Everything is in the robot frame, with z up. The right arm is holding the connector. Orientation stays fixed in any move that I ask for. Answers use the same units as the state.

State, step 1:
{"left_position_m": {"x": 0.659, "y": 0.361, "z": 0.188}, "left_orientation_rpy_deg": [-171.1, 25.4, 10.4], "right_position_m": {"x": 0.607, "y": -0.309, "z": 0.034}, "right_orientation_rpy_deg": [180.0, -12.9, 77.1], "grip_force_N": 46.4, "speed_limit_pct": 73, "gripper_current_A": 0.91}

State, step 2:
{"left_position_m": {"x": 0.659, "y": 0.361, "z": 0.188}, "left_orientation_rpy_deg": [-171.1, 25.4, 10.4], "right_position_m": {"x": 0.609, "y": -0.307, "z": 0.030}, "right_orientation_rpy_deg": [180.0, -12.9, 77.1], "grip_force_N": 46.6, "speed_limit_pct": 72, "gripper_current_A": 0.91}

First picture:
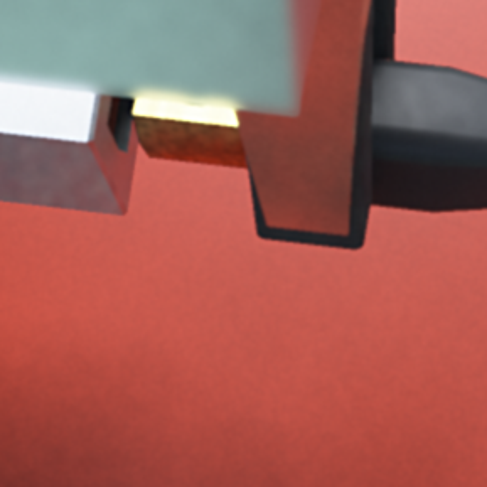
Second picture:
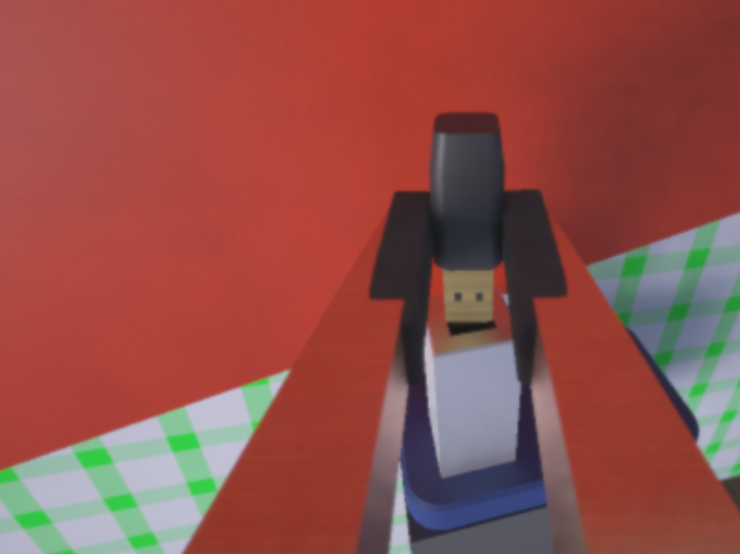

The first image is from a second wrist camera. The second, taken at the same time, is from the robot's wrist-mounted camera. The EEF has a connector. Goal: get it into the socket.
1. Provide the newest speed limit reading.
72%
